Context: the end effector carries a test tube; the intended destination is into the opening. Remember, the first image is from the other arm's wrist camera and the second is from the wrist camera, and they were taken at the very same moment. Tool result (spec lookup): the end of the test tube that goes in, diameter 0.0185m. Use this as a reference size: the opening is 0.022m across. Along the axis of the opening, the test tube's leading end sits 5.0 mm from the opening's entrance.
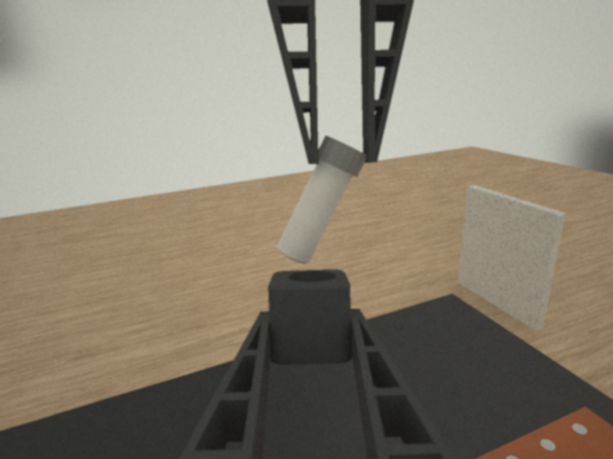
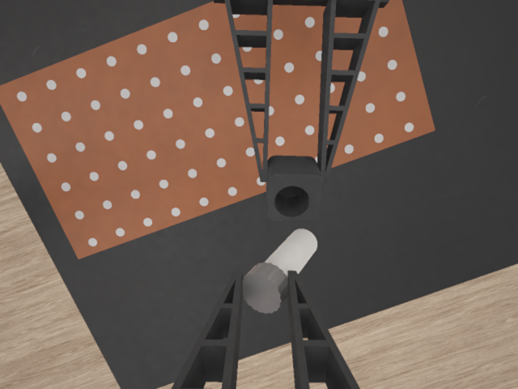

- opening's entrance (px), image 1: [312, 276]
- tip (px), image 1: [292, 255]
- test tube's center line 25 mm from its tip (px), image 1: [314, 212]
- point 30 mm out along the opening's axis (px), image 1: [310, 209]
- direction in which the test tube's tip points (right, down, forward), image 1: [-0.43, 0.88, 0.18]
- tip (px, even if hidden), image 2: [304, 241]
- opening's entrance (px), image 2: [291, 201]
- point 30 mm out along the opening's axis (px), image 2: [295, 227]
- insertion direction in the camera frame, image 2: [0.01, -0.45, 0.89]
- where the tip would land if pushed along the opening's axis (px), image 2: [303, 236]
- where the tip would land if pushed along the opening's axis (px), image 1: [293, 265]
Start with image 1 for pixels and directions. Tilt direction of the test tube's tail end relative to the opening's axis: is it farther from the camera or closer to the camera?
closer
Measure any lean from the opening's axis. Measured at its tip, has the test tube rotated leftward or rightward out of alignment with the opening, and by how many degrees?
Leftward, 27°
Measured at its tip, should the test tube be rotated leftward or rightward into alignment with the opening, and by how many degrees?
Rightward, 27°
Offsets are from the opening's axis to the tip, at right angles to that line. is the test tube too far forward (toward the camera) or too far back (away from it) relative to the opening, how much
too far back, 26 mm
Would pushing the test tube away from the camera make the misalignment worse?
Yes
